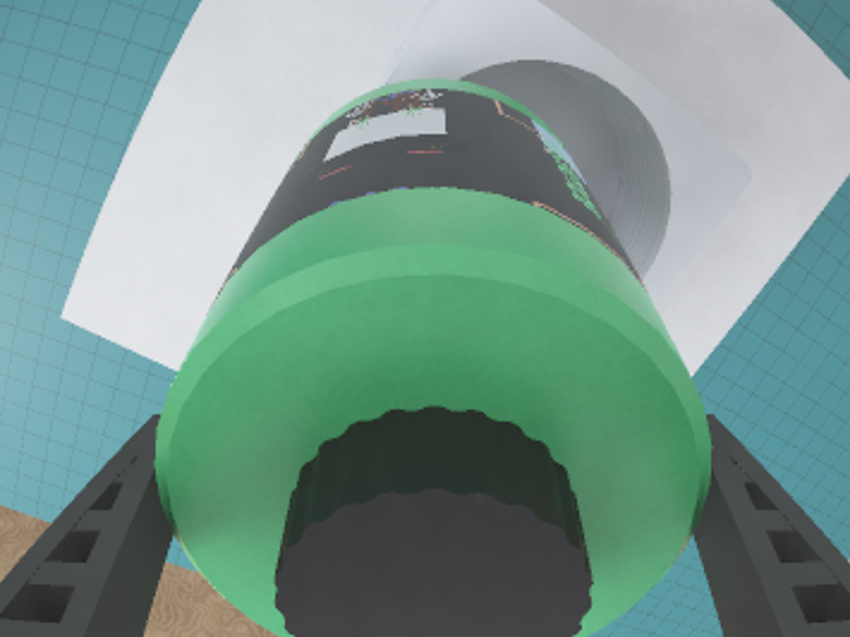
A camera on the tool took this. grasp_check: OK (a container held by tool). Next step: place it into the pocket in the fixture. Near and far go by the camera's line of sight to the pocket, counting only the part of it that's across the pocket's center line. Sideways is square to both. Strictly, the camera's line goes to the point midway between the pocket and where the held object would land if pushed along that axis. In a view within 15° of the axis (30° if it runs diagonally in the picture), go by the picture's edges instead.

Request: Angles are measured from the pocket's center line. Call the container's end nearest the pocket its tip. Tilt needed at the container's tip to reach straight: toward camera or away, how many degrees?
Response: Away, 2.8°
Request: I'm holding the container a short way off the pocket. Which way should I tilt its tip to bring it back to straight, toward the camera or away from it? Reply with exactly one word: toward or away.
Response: away
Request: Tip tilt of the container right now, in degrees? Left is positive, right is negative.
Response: -7.8°
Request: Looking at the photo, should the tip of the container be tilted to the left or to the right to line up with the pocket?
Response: To the left.
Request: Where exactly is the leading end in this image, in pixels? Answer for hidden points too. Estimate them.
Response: [433, 223]
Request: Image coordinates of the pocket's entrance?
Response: [533, 205]
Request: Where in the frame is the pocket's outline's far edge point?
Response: [598, 318]
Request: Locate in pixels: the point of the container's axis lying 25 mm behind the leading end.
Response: [433, 271]
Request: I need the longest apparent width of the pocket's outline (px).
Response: 288
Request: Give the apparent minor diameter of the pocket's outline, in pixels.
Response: 275
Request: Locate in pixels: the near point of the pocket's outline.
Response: [454, 81]
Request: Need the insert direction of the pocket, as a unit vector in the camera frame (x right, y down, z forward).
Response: [-0.09, -0.58, 0.81]
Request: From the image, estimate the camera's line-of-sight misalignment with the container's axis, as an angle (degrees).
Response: 21.2
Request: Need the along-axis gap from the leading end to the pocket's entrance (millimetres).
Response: 7.4
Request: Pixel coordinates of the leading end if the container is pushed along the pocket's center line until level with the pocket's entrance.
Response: [430, 214]
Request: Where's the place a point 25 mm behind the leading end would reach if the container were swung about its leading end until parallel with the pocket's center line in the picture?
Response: [445, 257]
